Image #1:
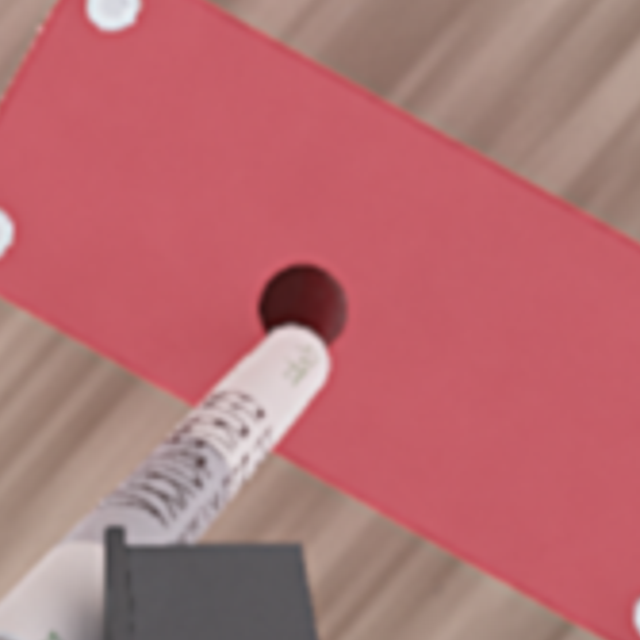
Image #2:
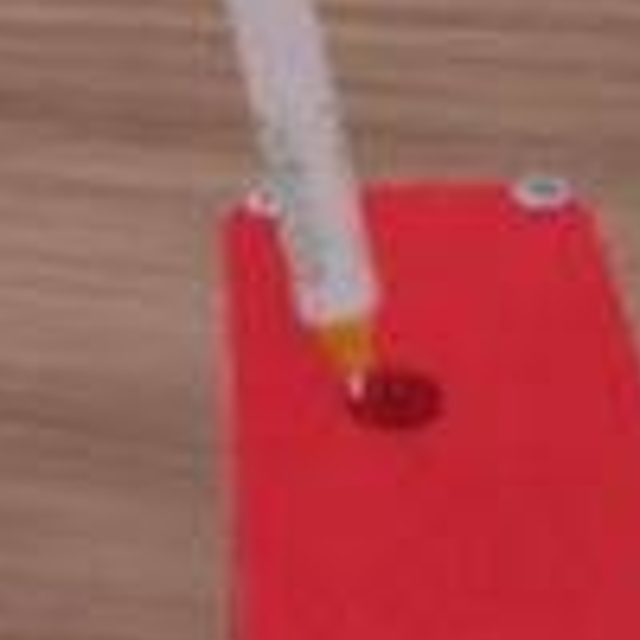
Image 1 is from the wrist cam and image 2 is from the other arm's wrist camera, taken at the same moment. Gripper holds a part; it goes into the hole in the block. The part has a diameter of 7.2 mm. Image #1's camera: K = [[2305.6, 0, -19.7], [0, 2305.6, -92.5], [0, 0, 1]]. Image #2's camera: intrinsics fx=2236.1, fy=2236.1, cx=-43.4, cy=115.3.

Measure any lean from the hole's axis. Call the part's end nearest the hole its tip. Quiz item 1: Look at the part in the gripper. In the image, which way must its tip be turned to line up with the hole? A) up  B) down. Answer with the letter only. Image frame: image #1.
B

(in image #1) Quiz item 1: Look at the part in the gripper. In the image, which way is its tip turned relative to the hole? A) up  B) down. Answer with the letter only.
A

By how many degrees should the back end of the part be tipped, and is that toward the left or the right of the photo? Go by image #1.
16°, toward the right.

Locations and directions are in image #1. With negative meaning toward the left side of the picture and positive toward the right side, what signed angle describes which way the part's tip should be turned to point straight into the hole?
-16°

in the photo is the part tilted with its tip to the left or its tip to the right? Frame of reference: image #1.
right

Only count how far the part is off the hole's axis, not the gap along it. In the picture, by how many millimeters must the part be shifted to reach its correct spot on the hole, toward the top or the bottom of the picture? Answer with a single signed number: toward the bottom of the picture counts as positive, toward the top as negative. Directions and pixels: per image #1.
-3.9 mm
